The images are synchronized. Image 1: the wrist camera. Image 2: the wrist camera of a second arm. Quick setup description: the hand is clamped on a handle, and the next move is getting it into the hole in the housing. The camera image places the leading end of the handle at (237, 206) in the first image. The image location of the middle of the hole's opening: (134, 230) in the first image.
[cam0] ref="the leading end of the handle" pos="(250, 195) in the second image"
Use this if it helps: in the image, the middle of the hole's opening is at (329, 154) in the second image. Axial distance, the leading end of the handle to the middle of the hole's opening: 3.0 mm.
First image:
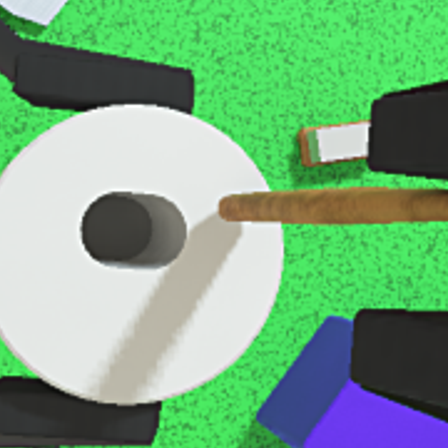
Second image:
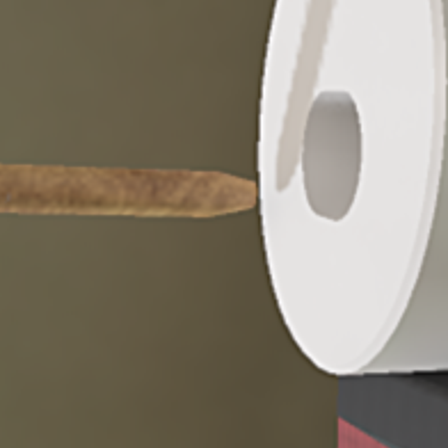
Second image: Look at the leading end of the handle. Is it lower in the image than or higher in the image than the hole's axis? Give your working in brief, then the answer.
Leading end at (250, 195), hole at (329, 154)
Gap along the axis ≈ 3.0 mm
Pushed straight in, it lands at (278, 196)
Its miss has a component of 44.0 px toward the bottom of the picture
Scale that way ≈ 10.07 px/mm
Offset = 44.0 / 10.07 = 4.4 mm
=> lower
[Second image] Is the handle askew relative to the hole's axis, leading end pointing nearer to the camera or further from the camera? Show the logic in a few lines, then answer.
If it were straight, the handle would be seen about 74° from end-on
It's seen about 76° from end-on
Its rear end leans 76 - 74 = 2° further from the camera, so its leading end points nearer to the camera
=> nearer
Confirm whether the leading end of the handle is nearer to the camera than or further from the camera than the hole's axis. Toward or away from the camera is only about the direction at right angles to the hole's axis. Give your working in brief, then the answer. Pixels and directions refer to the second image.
Leading end at (250, 195), hole at (329, 154)
Gap along the axis ≈ 3.0 mm
Pushed straight in, it lands at (278, 196)
Its miss has a component of 49.1 px further from the camera
Scale that way ≈ 3.19 px/mm
Offset = 49.1 / 3.19 = 15.4 mm
=> further
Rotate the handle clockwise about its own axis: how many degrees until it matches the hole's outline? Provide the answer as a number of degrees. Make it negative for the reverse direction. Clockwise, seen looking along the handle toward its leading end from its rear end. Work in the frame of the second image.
12
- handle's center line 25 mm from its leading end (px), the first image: (284, 206)
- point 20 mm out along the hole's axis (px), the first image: (154, 233)
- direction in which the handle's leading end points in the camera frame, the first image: [-0.42, 0.03, 0.91]
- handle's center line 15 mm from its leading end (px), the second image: (102, 191)
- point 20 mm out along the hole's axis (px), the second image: (108, 143)
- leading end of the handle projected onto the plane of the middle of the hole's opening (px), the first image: (232, 206)
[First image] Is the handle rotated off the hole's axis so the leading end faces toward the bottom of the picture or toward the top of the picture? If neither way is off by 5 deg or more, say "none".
none
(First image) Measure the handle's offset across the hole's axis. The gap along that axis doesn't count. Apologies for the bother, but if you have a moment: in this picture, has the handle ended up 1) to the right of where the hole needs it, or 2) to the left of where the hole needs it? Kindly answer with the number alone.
1
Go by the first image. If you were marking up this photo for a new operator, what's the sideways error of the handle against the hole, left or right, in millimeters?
Right, 15.5 mm
